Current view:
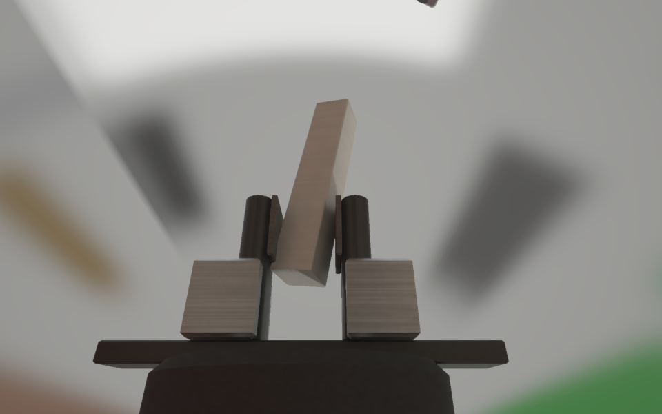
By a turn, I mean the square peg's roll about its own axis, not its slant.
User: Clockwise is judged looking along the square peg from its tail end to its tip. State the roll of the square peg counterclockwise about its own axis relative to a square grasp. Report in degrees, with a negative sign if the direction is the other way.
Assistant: 19
